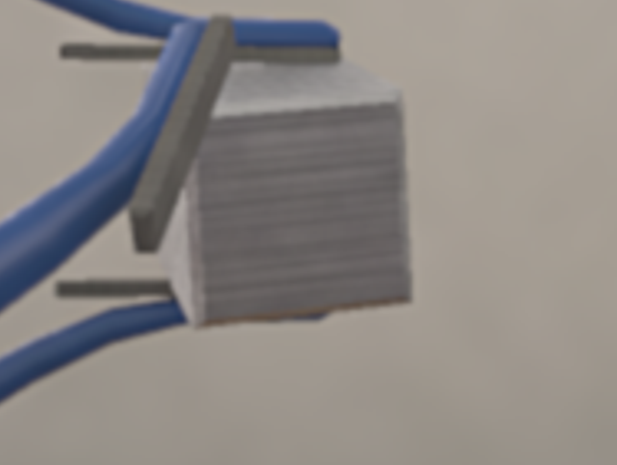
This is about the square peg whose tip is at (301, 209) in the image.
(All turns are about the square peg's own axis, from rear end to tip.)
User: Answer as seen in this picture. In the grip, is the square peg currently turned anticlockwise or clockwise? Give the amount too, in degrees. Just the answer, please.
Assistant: Anticlockwise, 5°
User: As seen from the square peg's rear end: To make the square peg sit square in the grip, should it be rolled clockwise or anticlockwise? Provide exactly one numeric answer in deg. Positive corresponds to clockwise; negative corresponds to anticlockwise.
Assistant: -5
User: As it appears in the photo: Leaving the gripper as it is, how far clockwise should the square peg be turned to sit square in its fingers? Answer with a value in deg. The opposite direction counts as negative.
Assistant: 5
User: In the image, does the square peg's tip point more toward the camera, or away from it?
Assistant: Toward
